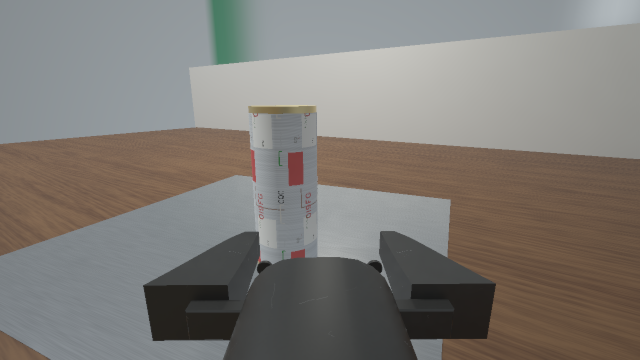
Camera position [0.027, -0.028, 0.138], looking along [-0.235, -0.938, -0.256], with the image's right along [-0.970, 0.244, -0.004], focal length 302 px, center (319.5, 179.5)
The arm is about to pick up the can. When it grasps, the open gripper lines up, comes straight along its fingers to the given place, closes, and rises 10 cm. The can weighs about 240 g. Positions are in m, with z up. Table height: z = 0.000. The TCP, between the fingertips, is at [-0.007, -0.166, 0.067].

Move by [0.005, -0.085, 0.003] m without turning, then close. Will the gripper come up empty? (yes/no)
yes

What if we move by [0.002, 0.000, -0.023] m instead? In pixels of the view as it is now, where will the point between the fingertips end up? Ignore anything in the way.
[315, 282]

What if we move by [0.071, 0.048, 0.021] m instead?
[125, 278]

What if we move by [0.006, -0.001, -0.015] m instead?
[309, 268]

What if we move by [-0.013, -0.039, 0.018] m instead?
[324, 187]
